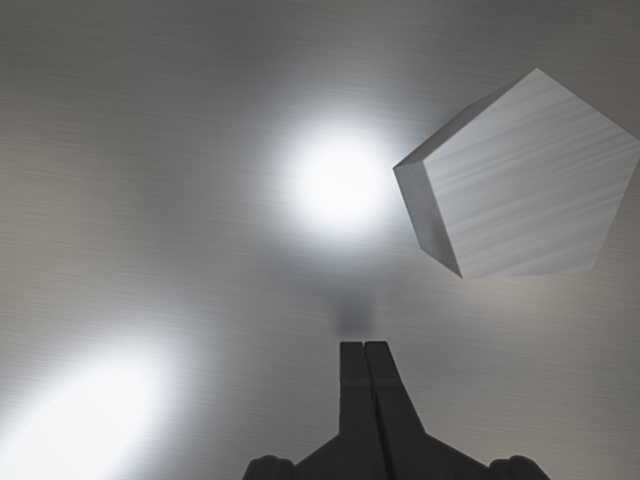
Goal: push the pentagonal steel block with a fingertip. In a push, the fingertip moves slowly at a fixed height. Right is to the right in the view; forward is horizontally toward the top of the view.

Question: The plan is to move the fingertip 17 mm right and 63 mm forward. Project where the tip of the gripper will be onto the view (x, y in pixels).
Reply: [432, 152]

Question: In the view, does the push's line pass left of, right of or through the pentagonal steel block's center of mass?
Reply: Left of it

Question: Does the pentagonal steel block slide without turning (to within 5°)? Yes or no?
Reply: No
